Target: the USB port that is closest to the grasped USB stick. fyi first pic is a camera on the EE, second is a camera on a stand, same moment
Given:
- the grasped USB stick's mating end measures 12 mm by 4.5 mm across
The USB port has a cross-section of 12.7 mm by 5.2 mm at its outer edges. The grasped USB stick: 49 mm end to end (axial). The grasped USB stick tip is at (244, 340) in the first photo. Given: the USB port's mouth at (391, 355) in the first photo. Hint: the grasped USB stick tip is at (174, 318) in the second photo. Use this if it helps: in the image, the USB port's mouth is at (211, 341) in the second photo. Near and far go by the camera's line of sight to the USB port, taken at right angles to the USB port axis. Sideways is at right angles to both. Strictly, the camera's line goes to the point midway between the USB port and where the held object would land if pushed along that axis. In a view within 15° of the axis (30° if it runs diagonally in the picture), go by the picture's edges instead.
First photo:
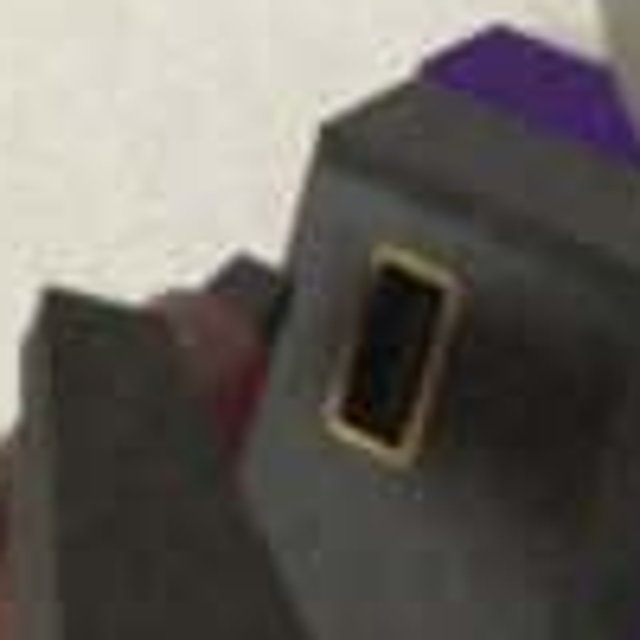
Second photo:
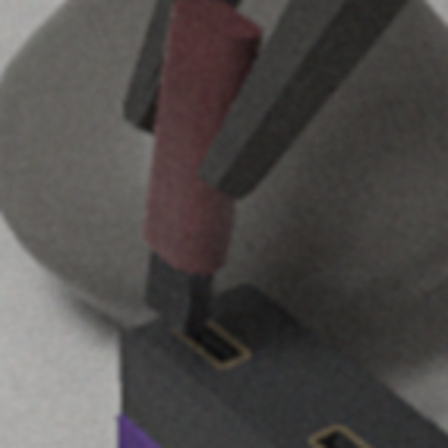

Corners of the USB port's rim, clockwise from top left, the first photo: (381, 255), (449, 287), (401, 454), (335, 420)
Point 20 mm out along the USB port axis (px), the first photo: (254, 451)
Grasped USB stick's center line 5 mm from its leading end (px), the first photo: (219, 367)
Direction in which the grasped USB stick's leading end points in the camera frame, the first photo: [0.38, -0.13, 0.91]
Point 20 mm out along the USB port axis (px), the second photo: (213, 238)
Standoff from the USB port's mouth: 7.7 mm
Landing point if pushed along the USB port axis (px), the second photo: (174, 357)
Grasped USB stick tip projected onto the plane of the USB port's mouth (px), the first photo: (296, 308)
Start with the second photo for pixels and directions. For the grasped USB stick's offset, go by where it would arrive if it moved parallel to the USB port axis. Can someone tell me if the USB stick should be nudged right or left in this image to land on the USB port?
It should be nudged right.
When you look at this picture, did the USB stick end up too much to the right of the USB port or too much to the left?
left
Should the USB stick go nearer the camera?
No
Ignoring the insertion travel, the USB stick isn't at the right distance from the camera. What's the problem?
It's too close to the camera.
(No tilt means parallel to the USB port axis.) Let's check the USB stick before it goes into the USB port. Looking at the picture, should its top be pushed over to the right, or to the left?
Left
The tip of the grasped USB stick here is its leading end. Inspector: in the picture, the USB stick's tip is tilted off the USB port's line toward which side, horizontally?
Left
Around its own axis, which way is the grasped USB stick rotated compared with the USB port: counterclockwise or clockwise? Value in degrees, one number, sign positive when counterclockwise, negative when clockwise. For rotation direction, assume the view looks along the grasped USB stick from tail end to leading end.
-3
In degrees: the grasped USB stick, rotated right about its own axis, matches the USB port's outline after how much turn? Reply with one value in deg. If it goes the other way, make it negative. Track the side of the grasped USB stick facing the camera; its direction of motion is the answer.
+3
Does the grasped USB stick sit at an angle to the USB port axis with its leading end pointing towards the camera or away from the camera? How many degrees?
Towards, 6°
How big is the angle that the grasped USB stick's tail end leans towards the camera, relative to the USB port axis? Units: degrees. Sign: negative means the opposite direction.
-6
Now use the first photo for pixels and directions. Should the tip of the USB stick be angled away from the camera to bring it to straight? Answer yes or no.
no
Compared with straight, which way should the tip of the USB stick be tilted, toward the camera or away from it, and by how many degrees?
Toward the camera, 6°
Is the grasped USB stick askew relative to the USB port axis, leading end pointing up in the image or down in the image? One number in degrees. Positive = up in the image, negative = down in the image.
+7
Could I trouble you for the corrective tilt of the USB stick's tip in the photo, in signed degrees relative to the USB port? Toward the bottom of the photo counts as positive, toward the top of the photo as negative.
+7°
